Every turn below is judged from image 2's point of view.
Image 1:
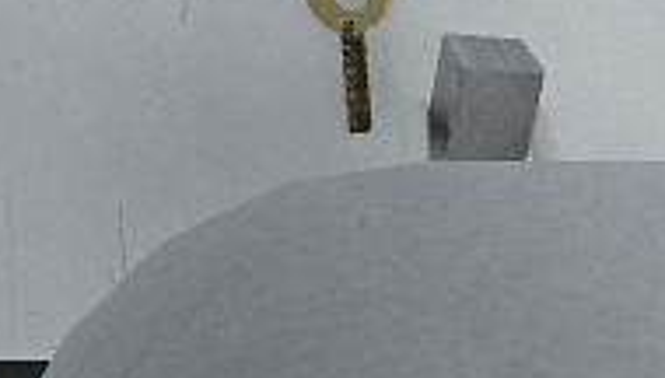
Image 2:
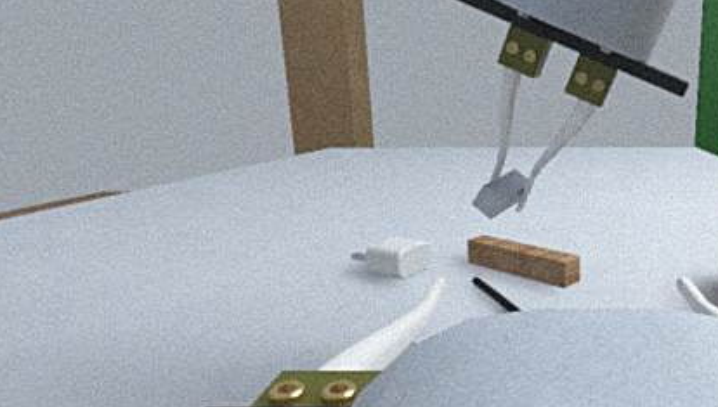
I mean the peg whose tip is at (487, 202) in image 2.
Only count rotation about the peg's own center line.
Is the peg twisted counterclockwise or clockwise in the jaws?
clockwise
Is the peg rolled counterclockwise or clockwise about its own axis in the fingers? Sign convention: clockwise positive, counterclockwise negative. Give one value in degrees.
11
